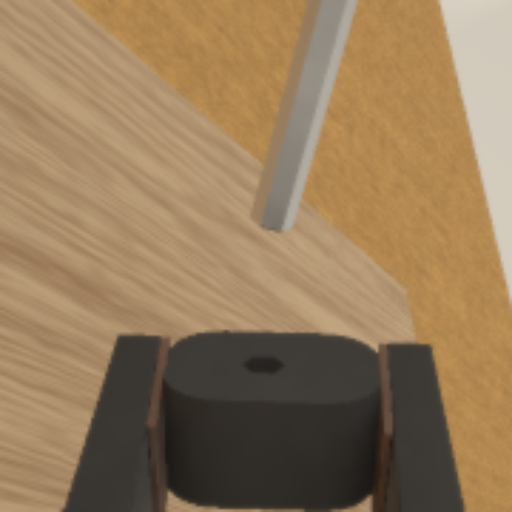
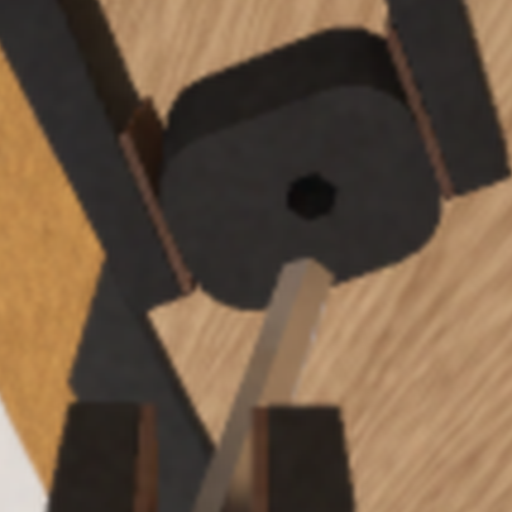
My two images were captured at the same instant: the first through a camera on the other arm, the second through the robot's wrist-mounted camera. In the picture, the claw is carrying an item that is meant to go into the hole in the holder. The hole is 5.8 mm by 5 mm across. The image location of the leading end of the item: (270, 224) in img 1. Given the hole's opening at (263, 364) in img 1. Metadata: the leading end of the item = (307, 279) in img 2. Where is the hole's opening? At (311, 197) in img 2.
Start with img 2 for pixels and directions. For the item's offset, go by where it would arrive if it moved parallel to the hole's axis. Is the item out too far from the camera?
No
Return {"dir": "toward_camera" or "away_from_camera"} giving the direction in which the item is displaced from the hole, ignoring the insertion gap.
{"dir": "toward_camera"}
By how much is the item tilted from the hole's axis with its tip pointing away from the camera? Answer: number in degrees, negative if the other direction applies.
-4
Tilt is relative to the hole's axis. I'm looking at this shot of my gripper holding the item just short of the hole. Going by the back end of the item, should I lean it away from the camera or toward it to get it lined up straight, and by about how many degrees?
Toward the camera, 4°
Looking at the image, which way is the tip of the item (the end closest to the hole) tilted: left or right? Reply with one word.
right
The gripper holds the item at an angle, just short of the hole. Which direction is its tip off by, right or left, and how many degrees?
Right, 13 degrees
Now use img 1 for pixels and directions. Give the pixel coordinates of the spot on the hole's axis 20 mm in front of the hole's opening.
(266, 221)
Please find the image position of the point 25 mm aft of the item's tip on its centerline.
(325, 25)
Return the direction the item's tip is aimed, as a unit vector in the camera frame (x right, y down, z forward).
[-0.26, 0.86, 0.44]
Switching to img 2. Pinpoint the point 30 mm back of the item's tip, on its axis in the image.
(240, 468)
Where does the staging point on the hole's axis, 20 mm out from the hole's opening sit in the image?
(317, 289)
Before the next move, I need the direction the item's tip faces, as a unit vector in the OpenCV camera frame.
[0.23, -0.62, 0.75]
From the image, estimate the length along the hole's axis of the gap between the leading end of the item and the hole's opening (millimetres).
20 mm
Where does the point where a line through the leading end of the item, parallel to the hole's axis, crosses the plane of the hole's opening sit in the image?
(301, 187)
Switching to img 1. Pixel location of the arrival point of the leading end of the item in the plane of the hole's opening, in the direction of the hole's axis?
(267, 369)
